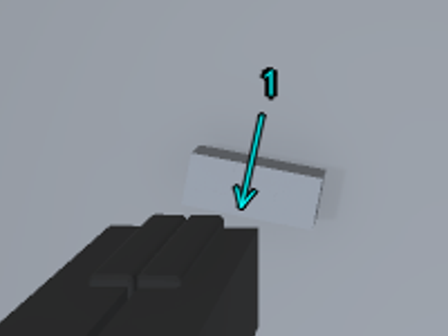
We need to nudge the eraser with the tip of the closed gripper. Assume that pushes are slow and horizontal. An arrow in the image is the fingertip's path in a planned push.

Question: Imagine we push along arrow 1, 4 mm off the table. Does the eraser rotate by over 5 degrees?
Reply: Yes
